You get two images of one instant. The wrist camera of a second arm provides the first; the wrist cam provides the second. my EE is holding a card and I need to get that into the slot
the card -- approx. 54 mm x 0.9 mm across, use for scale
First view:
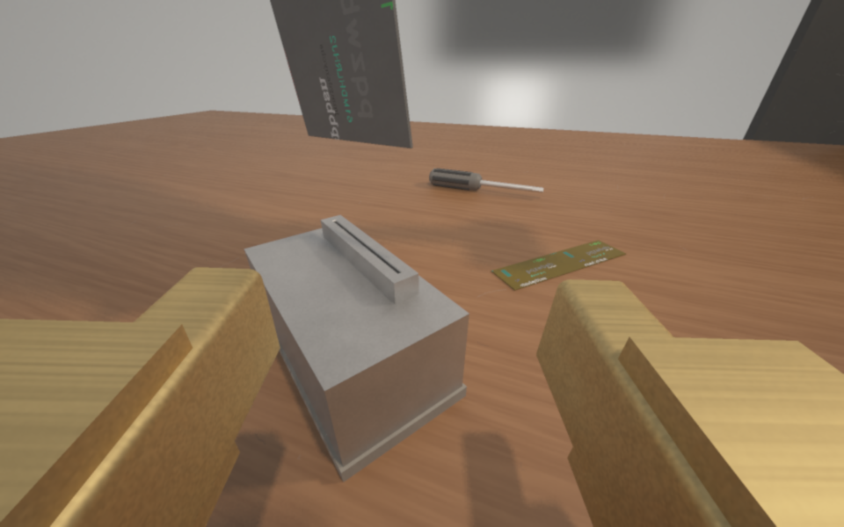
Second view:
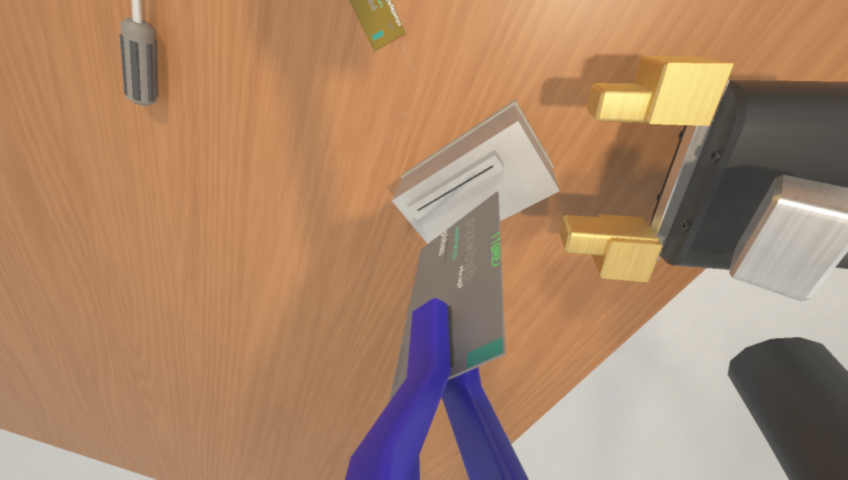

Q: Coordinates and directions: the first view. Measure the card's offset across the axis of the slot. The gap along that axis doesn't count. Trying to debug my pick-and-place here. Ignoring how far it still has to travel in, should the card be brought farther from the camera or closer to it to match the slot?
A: Farther
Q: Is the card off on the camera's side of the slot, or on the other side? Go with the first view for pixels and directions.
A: the camera's side
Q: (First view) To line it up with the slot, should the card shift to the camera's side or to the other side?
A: the other side
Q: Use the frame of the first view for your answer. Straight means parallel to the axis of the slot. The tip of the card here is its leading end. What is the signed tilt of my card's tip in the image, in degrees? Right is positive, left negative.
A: 6°
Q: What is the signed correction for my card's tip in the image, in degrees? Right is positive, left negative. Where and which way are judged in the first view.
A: -6°
